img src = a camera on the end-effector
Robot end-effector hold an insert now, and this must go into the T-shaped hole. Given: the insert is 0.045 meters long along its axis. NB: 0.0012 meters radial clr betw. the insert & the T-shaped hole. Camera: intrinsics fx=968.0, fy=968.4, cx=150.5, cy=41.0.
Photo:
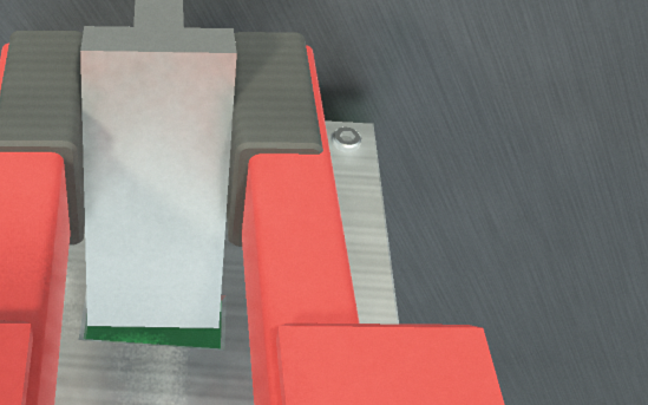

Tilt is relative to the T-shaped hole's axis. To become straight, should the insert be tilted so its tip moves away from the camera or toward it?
It should be tilted so its tip moves away from the camera.
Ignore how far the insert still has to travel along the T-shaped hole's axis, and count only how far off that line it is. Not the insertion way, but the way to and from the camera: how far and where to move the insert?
5.1 mm farther from the camera
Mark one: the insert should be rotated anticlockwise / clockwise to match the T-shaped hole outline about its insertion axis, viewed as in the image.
clockwise
